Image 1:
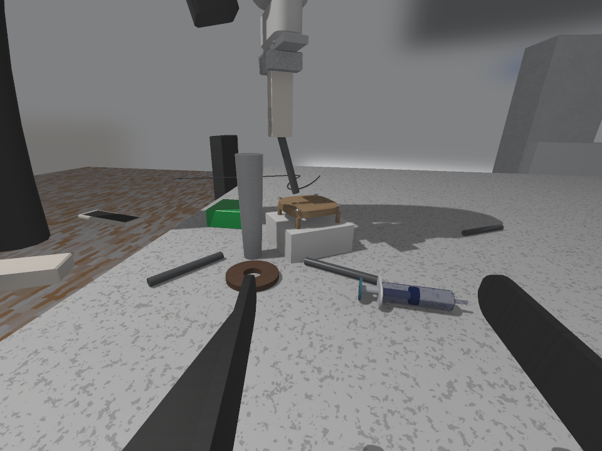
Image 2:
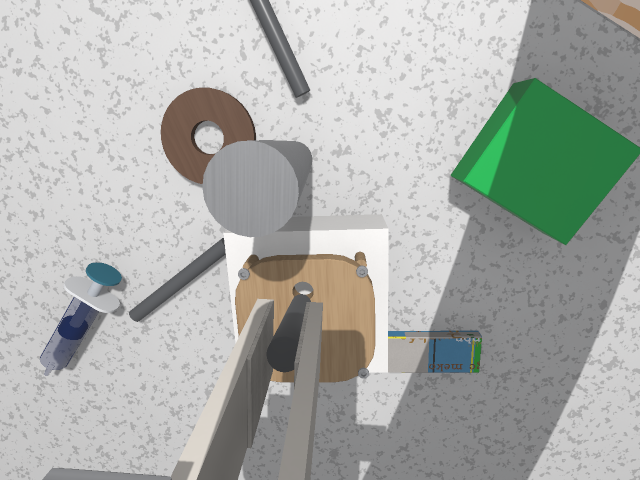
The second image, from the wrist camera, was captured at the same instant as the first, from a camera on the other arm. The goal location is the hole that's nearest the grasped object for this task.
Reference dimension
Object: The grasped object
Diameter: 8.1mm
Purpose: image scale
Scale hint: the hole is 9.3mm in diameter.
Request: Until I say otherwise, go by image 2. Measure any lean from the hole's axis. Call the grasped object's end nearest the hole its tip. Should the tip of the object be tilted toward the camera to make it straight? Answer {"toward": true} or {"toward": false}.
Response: {"toward": true}

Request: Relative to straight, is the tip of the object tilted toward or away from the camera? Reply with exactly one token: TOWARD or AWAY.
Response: AWAY

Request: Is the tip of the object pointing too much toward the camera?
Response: No
